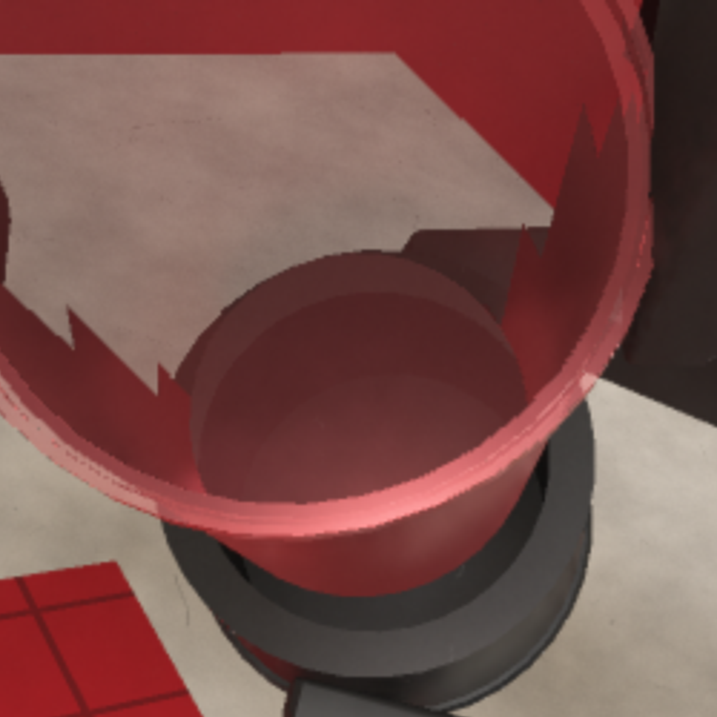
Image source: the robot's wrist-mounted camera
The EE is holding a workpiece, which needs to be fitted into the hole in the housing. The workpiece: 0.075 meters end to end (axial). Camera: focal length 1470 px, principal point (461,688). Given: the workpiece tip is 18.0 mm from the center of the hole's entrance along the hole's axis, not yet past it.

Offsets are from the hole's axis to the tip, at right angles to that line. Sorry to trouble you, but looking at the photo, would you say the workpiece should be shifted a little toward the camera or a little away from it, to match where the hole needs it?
away

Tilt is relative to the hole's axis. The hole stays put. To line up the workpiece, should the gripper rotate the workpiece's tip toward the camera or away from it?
Rotate the tip 5.8° toward the camera.

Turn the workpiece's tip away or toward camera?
toward
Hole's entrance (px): (373,458)
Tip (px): (359,421)
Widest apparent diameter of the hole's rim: 352 px
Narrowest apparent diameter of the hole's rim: 336 px
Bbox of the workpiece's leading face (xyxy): [183, 248, 535, 595]
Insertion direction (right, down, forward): [0.03, 0.15, 0.99]
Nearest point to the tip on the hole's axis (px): (360,412)
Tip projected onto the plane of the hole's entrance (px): (372,466)
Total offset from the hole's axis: 1 mm
